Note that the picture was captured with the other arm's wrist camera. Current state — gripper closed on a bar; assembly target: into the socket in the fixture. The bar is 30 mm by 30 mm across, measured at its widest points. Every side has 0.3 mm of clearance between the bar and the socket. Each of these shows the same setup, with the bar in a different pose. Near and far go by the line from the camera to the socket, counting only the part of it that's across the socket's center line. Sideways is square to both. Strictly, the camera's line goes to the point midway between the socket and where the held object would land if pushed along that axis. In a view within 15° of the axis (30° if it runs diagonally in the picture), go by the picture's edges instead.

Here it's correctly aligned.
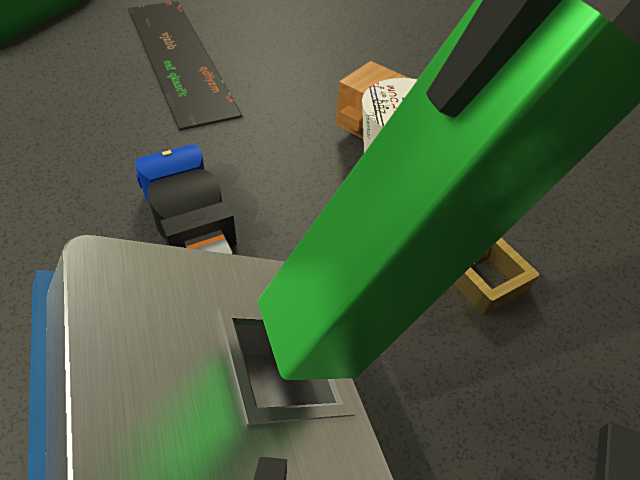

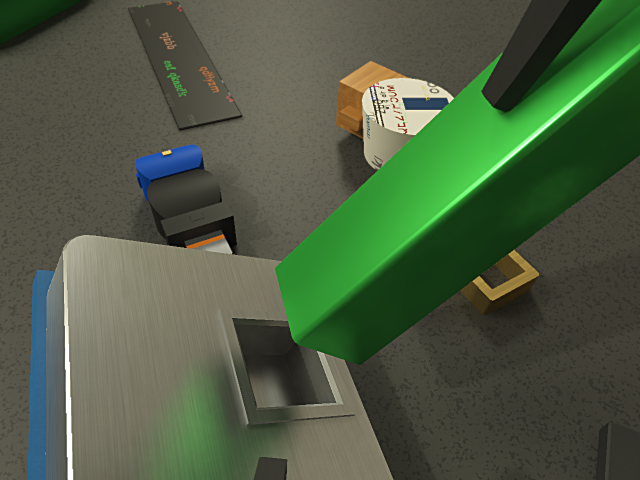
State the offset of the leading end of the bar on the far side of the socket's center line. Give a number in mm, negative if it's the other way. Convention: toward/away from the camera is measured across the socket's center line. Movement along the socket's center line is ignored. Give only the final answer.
0.9
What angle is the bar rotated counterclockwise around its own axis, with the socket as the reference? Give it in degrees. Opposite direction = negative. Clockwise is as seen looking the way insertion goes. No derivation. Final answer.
-7
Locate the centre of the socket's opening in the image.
(287, 361)
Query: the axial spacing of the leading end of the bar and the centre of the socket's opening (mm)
22.8

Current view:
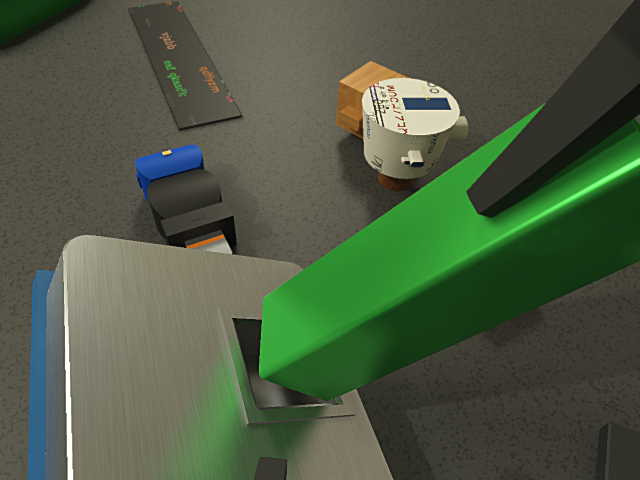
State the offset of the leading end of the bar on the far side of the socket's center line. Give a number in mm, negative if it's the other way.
2.2
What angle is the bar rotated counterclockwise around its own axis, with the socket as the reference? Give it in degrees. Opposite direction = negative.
-14
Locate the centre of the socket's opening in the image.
(287, 361)
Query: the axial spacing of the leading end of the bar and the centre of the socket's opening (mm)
5.2

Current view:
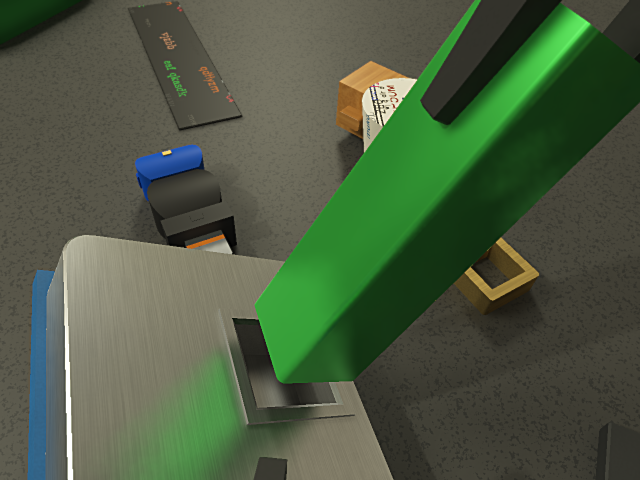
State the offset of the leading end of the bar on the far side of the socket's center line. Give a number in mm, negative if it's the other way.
0.1
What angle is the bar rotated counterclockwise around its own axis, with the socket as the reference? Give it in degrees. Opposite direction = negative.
0
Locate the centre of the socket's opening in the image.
(287, 361)
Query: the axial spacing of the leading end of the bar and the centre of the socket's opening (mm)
11.7

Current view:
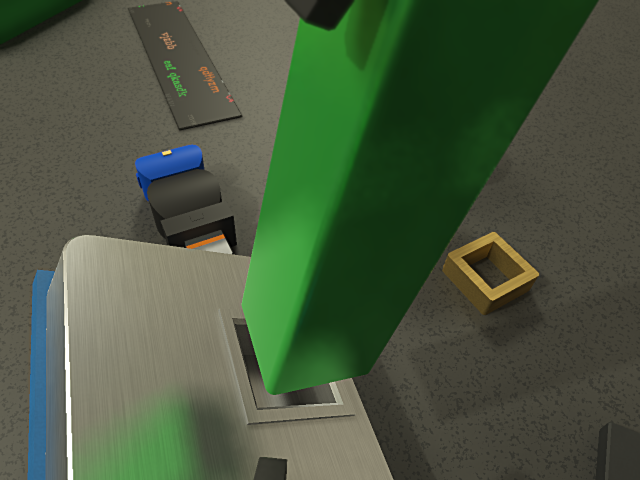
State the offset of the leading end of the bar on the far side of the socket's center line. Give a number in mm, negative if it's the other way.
-17.0
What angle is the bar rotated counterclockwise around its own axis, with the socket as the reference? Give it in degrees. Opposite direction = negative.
1
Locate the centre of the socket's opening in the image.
(287, 361)
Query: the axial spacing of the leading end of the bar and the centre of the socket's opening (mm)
28.5

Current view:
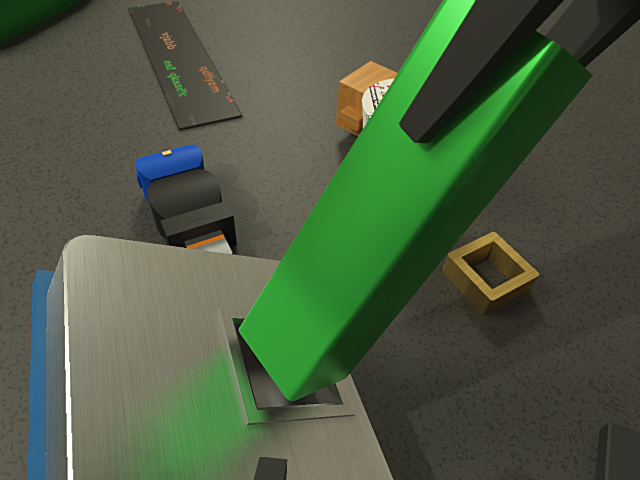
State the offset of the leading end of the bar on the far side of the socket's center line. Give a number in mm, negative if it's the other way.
0.0
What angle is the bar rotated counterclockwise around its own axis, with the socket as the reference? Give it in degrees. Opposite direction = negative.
18
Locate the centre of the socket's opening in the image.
(287, 361)
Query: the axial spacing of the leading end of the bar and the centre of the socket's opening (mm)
4.7

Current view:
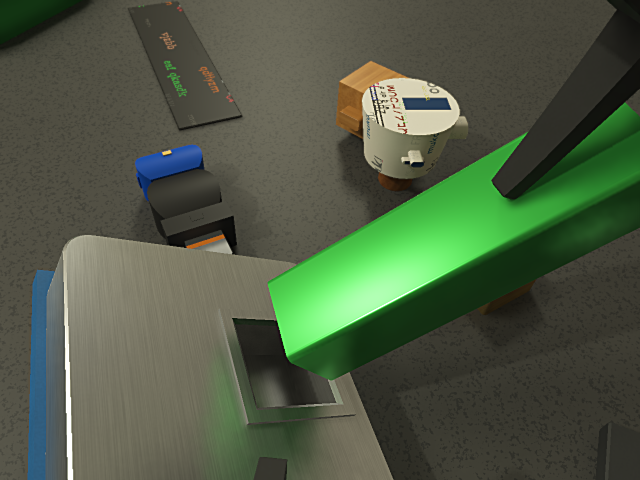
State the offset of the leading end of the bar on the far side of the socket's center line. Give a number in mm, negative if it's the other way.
5.1
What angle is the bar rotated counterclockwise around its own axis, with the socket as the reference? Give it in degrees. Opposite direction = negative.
0
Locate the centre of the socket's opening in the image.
(287, 361)
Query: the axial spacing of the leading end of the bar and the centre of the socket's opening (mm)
9.2

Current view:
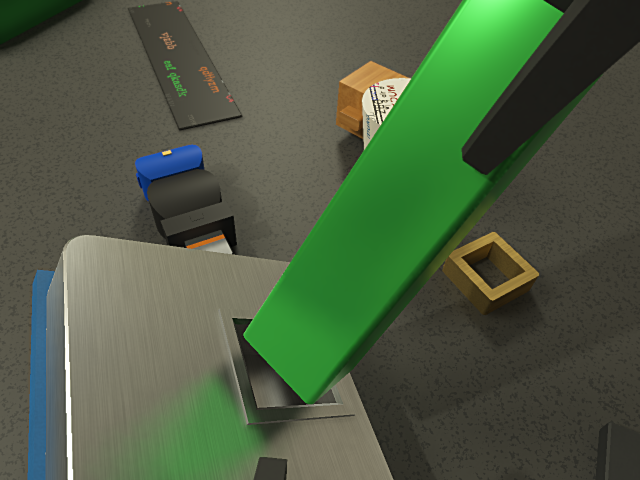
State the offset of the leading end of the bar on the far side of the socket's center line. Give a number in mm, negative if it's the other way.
-2.7
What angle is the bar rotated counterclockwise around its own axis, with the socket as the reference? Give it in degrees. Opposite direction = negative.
29
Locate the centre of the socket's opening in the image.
(287, 361)
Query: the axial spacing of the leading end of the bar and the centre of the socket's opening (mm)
10.0
